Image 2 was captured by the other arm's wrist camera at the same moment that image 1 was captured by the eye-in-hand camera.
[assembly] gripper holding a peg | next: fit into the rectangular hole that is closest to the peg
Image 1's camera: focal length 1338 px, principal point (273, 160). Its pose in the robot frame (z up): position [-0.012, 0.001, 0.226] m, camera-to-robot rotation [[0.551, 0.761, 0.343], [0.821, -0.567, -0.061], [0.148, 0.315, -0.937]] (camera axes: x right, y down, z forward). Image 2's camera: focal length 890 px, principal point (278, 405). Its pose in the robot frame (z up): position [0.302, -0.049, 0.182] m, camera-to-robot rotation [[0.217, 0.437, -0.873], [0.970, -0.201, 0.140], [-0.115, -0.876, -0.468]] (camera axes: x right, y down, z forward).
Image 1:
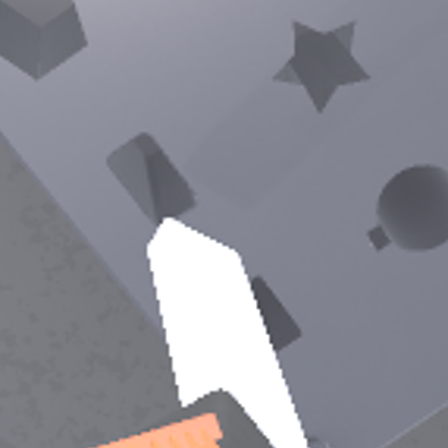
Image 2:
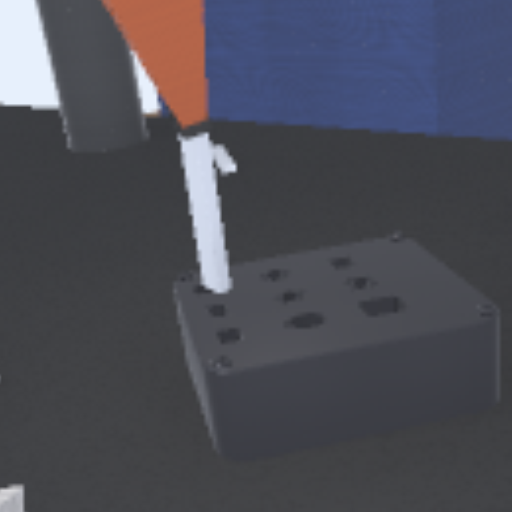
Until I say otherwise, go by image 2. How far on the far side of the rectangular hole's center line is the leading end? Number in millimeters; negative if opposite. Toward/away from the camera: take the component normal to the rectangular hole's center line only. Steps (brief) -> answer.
Image 2: leading end at (217, 287), rectangular hole at (217, 310)
Image 1: leading end at (192, 250), rectangular hole at (153, 181)
Let g be the gap along the axis, d the offset away from image 2's camera, and s the offset to the right in image 2
s ≈ 0.9 mm
In image 2 it looks 6.8 mm out along the axis: 0.93 g + 0.36 d = 6.8
In image 1 it looks 8.4 mm out along the axis: 0.34 g - 0.89 d - 0.31 s = 8.4
Solving: g = 9.7 mm, d = -6.1 mm
=> -6.1

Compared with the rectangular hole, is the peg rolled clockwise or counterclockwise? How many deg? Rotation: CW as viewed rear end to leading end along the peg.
counterclockwise, 24°

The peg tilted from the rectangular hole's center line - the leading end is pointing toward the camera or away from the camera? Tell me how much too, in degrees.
away, 3°

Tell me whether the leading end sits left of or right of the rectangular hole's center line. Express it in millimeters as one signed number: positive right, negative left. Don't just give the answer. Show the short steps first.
Leading end at (217, 287), rectangular hole at (217, 310)
Gap along the axis ≈ 9.7 mm
Pushed straight in, it lands at (221, 316)
Its miss has a component of 2.8 px right
Scale that way ≈ 3.16 px/mm
Offset = 2.8 / 3.16 = 0.9 mm
=> 0.9

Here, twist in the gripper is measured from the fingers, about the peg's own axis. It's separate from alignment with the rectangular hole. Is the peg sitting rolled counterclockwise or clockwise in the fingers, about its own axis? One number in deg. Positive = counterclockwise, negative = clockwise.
24
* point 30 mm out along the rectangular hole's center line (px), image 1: (173, 285)
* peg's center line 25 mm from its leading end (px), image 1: (225, 363)
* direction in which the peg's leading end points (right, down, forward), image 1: [-0.18, -0.36, 0.91]
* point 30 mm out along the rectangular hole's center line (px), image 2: (203, 219)
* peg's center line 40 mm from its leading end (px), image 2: (197, 160)
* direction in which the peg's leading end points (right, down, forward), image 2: [0.10, 0.85, 0.52]
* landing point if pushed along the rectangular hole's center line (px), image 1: (185, 219)

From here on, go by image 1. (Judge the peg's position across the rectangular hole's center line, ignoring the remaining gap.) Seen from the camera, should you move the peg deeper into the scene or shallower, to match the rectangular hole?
Shallower

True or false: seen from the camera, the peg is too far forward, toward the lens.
False

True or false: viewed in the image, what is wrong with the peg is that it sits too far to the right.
True

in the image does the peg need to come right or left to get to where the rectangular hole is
left
